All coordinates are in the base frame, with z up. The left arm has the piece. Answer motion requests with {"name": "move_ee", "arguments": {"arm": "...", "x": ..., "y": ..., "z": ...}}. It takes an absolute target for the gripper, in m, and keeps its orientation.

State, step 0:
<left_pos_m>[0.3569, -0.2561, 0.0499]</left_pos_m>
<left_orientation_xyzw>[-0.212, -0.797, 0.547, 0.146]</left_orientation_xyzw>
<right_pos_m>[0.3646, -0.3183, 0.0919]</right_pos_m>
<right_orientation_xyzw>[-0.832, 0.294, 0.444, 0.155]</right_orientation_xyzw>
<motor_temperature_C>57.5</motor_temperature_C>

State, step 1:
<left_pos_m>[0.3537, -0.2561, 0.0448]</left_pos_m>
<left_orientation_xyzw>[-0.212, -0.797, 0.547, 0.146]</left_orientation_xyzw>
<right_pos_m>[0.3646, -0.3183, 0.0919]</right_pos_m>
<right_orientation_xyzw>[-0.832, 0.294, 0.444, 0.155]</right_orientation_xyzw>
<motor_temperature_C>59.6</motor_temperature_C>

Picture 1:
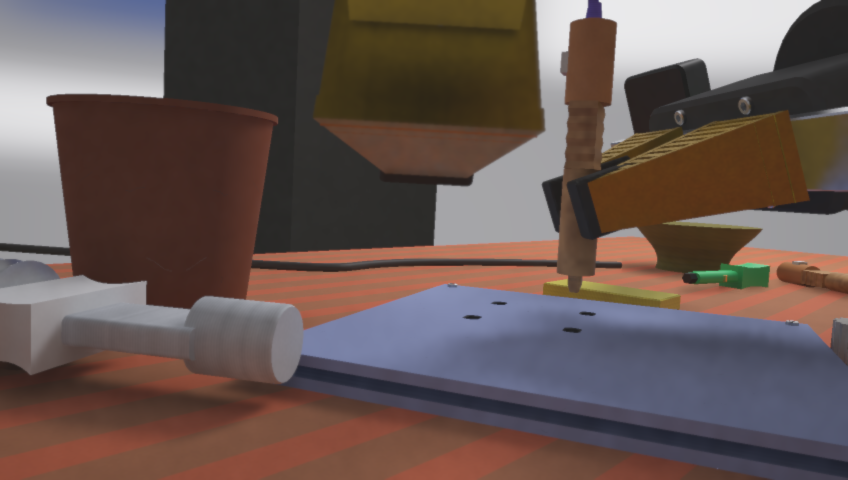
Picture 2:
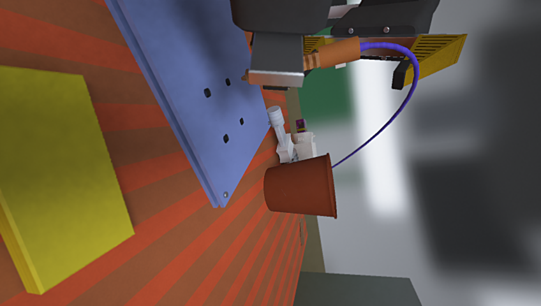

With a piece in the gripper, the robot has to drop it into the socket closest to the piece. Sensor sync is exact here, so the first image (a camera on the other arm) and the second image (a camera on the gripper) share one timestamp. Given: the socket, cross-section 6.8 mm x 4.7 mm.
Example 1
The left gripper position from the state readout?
[0.3537, -0.2561, 0.0448]

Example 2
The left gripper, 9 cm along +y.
{"name": "move_ee", "arguments": {"arm": "left", "x": 0.3537, "y": -0.1661, "z": 0.0448}}
